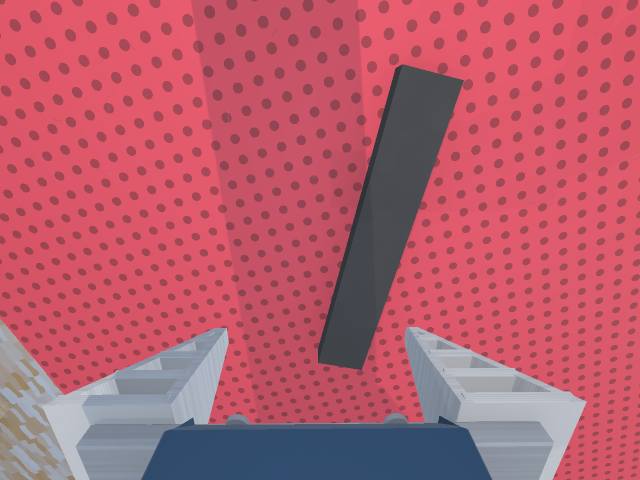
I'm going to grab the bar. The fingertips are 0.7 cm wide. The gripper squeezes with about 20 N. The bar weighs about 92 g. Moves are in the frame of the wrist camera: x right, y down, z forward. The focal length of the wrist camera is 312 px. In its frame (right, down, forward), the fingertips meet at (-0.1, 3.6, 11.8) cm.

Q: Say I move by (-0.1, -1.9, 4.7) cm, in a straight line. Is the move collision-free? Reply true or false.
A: true

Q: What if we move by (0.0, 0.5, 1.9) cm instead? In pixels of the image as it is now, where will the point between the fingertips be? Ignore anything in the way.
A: (317, 332)

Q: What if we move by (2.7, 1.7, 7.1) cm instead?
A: (363, 327)

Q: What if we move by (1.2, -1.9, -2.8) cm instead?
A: (357, 300)

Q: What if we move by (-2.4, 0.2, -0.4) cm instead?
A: (251, 343)

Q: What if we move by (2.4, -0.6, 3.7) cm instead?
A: (366, 301)

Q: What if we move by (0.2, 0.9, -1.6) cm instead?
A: (321, 376)

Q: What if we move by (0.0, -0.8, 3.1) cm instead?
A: (317, 298)

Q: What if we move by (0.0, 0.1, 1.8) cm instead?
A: (317, 324)
